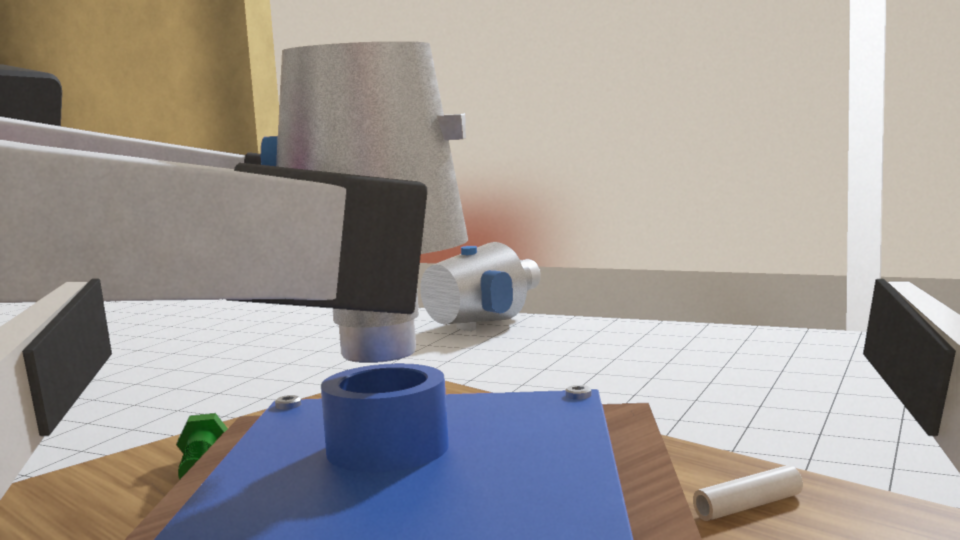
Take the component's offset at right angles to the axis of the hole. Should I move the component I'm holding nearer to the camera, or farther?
I should move it nearer.
